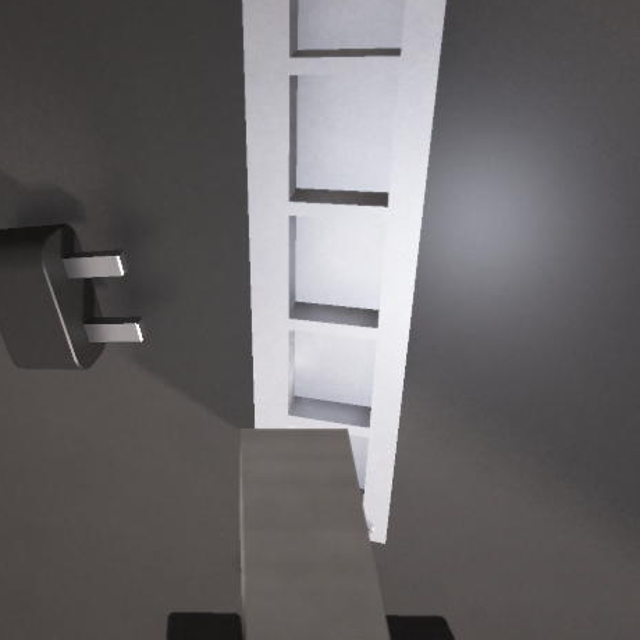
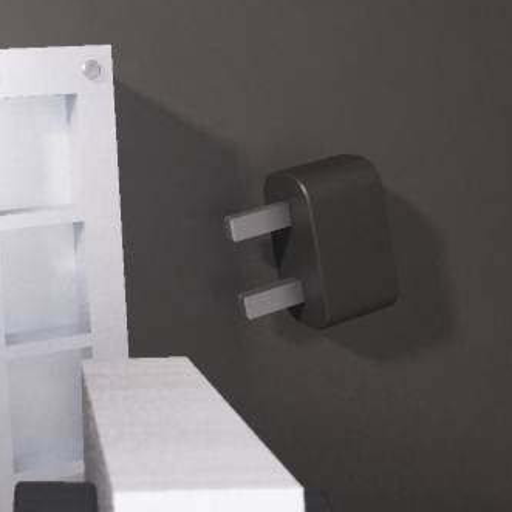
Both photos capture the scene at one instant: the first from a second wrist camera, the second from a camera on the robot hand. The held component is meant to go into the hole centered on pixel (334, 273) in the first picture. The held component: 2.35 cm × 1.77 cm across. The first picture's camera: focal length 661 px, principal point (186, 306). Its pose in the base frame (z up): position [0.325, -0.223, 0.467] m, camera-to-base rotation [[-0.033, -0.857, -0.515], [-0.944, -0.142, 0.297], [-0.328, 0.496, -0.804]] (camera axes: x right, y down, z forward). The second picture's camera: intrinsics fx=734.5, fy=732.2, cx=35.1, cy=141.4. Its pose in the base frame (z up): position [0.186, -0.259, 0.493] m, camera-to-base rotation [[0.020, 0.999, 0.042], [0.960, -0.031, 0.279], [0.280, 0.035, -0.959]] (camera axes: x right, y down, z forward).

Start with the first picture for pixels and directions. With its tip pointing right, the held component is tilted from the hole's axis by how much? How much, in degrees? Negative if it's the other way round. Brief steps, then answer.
Tip at (290, 473)
20 mm back along its center line: (300, 578)
If it were straight, that would be at (263, 564)
The difference has a component of 40.0 px right
At about 6.77 px/mm, that's 40.0 / 6.77 = 5.9 mm
Its tail end leans asin(5.9 / 20) = 17° that way, so its tip points left
=> -17

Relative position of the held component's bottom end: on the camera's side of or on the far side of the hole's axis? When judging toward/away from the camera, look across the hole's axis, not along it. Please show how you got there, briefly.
The first picture: tip at (290, 473), hole at (334, 273)
The second picture: tip at (135, 429), hole at (53, 409)
Let g be the gap along the axis, d the offset away from the first picture's camera, and s the offset to the right in the first picture
s ≈ 3.1 mm
In the first picture it looks 35.9 mm out along the axis: 0.48 g + 0.88 d - 0.02 s = 35.9
In the second picture it looks 11.2 mm out along the axis: 0.47 g - 0.62 d - 0.63 s = 11.2
Solving: g = 47.6 mm, d = 14.9 mm
=> Far side

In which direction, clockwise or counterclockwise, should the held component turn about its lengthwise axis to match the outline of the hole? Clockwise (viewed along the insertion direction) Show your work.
Across its tip, its midline runs from (240, 472) to (340, 473)
Matched to the hole, that would run from (240, 474) to (341, 471)
So it's rolled about 3° clockwise
=> Counterclockwise

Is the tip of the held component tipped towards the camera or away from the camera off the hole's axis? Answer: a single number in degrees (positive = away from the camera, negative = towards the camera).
-4
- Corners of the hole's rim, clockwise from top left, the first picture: (288, 215), (386, 221), (377, 328), (288, 318)
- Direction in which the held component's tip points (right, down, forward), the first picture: [0.04, -0.61, 0.79]
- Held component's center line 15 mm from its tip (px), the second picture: (149, 462)
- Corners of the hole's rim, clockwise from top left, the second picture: (6, 360), (92, 346), (98, 456), (13, 473)
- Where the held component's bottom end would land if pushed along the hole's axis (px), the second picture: (50, 343)
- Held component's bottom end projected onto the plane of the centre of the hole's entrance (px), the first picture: (331, 331)

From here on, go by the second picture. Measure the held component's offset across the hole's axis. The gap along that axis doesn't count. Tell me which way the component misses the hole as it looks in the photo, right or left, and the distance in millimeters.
Left, 0.8 millimeters

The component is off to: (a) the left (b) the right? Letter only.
a
